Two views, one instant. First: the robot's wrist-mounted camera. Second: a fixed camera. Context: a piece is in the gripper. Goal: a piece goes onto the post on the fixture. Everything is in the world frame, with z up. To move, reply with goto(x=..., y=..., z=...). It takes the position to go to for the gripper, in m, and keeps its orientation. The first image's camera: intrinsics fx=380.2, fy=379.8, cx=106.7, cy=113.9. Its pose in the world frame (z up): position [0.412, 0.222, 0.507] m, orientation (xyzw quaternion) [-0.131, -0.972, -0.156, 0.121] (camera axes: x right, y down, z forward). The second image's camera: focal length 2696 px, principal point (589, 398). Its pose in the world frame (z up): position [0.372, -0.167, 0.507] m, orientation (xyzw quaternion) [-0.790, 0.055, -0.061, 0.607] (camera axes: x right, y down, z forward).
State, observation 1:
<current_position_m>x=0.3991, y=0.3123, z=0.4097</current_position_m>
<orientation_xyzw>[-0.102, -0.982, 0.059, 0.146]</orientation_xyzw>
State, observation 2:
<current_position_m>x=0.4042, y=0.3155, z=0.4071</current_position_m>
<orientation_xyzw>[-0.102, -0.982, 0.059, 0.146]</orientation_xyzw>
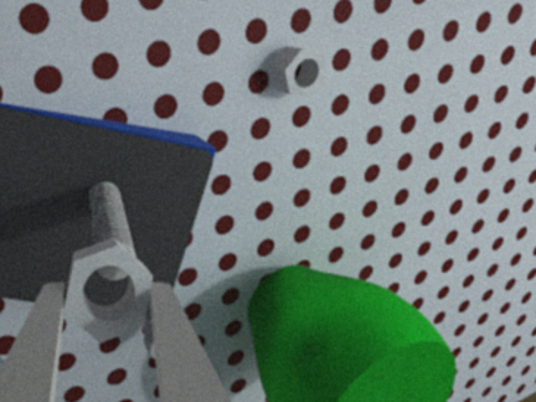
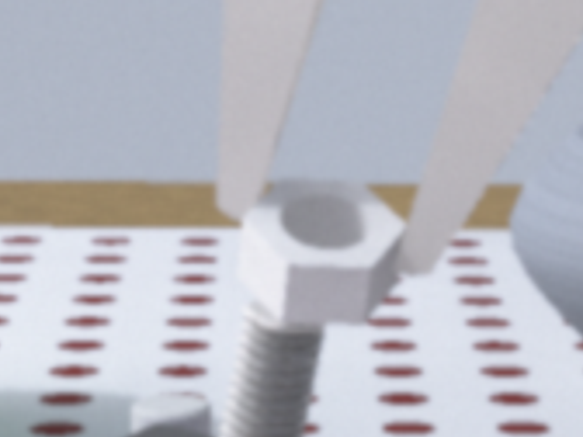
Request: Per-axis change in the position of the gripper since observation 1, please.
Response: x=0.0051, y=0.0032, z=-0.0026
